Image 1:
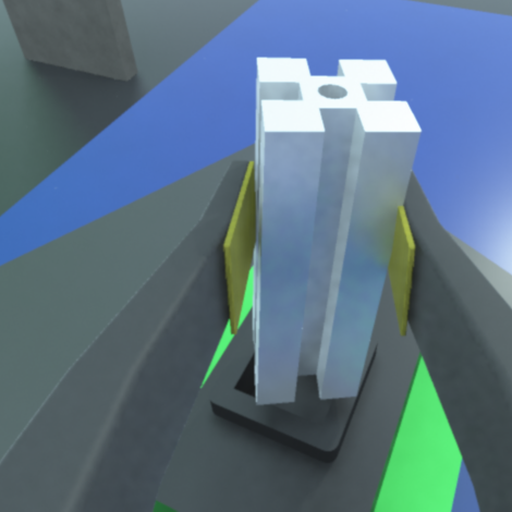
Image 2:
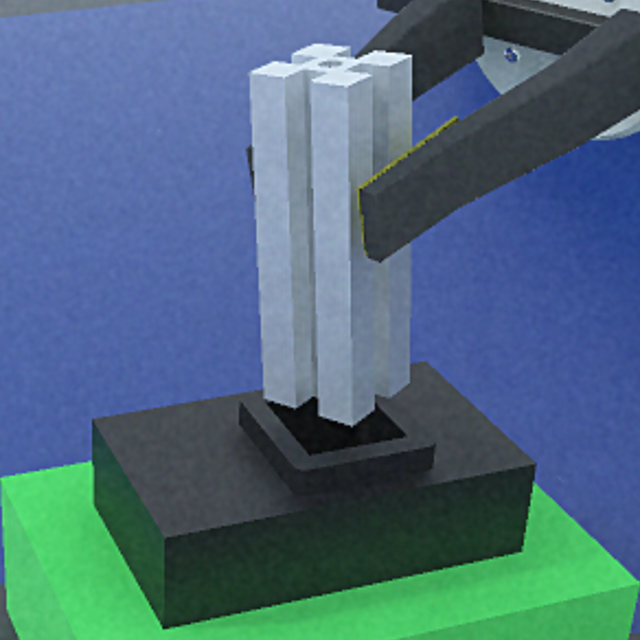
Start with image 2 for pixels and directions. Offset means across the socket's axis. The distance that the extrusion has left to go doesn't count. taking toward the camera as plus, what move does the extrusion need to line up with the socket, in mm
+2 mm

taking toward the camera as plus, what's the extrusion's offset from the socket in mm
-2 mm

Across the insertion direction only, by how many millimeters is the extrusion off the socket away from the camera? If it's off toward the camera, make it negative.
+2 mm

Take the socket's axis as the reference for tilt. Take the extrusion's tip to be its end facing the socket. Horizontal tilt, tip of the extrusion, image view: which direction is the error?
Right

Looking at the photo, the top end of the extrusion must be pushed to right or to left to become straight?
right

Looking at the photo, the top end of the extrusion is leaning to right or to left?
left

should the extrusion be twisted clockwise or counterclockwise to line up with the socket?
clockwise

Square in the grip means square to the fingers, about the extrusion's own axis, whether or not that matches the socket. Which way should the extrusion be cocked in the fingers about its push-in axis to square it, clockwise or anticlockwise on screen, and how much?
clockwise, 8°

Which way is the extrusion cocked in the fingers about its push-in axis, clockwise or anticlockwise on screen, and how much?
anticlockwise, 8°
